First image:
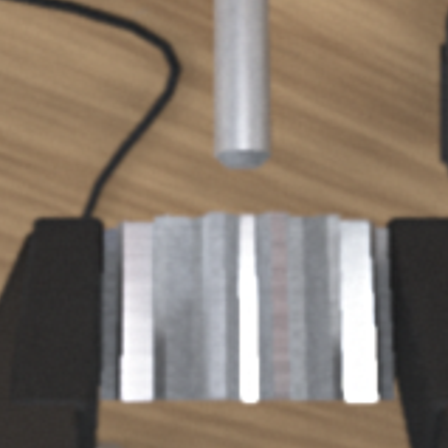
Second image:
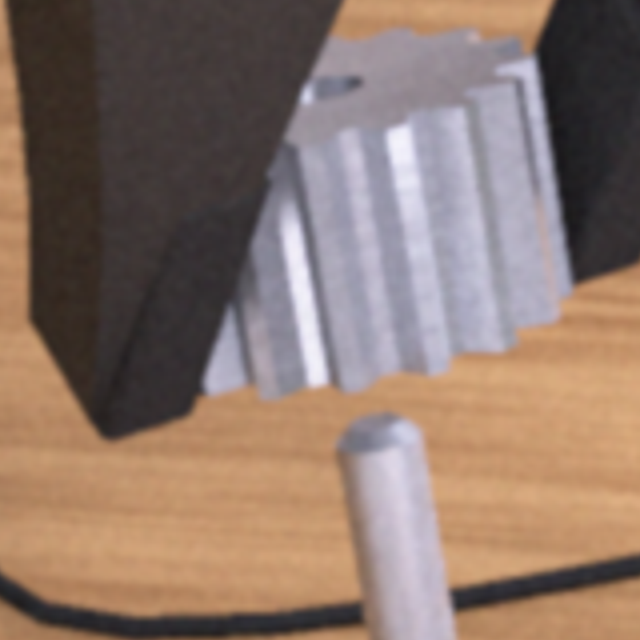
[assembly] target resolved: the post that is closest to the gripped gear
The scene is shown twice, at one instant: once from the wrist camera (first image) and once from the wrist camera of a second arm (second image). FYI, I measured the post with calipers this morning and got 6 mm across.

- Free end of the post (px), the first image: (243, 166)
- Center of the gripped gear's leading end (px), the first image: (244, 233)
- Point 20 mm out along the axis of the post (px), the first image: (245, 362)
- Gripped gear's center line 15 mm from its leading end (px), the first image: (246, 382)
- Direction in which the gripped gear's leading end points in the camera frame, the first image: [0.00, -0.97, 0.26]
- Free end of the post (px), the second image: (375, 422)
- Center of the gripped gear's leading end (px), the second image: (358, 325)
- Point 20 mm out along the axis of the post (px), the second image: (327, 141)
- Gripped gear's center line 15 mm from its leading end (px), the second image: (321, 112)
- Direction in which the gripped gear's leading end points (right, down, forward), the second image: [0.15, 0.93, 0.34]
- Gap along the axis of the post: 7.0 mm
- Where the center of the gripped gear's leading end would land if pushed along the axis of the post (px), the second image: (375, 422)
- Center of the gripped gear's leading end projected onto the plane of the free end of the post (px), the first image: (243, 166)
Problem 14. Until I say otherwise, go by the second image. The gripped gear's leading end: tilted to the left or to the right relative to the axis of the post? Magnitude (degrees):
0 degrees
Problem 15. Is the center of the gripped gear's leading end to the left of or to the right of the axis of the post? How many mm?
0.0 mm
